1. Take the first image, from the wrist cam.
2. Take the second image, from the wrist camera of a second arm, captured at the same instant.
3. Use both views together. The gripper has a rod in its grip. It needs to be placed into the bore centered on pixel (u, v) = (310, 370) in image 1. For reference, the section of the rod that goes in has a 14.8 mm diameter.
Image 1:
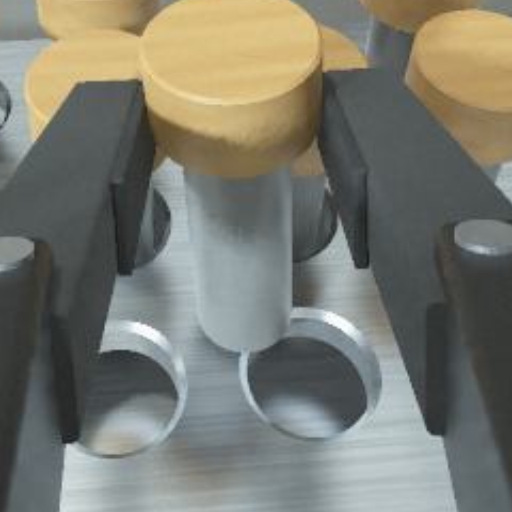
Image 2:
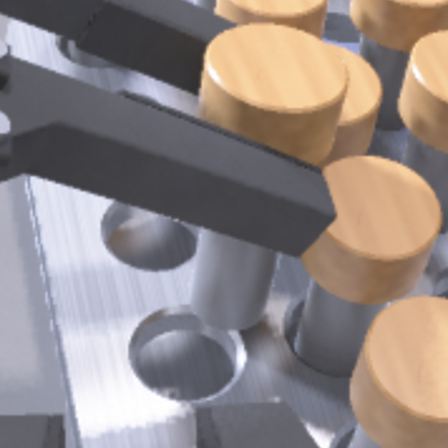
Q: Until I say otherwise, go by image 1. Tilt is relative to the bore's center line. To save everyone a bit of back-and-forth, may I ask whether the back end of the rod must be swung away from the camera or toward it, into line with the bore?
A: Toward
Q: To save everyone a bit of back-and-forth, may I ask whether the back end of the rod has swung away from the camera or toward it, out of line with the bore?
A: Away
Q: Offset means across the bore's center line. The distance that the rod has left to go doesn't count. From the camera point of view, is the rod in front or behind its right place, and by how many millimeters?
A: Behind, 6.6 mm
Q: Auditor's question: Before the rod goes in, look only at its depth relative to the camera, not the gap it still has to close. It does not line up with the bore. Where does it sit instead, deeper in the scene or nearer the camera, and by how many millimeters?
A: Deeper in the scene, 6.6 mm
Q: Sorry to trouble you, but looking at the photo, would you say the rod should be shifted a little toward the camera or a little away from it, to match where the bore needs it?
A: toward
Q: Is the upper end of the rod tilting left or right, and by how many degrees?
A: Left, 5.4 degrees
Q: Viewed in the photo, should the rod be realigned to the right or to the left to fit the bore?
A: Right
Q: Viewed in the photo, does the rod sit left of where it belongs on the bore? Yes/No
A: Yes
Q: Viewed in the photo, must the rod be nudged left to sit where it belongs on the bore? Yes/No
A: No
